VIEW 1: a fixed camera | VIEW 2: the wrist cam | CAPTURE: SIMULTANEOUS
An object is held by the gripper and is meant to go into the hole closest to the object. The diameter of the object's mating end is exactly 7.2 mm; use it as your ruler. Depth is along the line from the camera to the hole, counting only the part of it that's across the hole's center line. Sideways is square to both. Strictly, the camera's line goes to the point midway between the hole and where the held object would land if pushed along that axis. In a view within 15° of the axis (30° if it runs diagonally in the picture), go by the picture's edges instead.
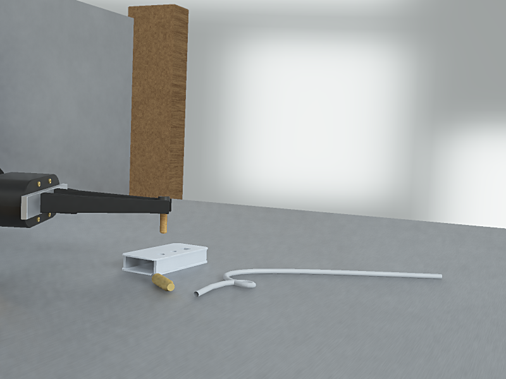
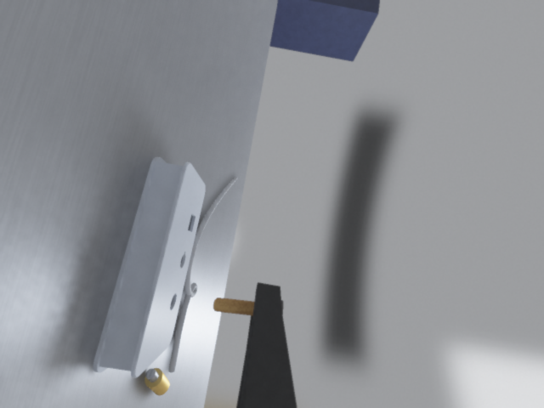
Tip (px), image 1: (163, 233)
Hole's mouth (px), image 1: (160, 254)
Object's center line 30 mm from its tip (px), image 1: (163, 203)
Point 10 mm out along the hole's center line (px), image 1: (160, 244)
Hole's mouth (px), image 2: (173, 301)
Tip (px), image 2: (214, 304)
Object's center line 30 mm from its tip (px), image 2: (268, 310)
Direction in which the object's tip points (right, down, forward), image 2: [-0.99, -0.10, 0.02]
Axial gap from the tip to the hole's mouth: 21.2 mm
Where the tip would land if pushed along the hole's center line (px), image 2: (175, 298)
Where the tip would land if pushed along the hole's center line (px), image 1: (162, 254)

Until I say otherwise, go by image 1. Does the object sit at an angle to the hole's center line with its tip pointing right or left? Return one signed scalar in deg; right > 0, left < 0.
+1

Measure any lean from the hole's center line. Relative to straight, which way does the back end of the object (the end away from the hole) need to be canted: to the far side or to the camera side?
Camera side

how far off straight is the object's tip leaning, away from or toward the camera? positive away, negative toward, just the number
-4°

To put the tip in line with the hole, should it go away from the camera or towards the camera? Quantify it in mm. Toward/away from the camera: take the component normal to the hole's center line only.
Towards, 0.4 mm
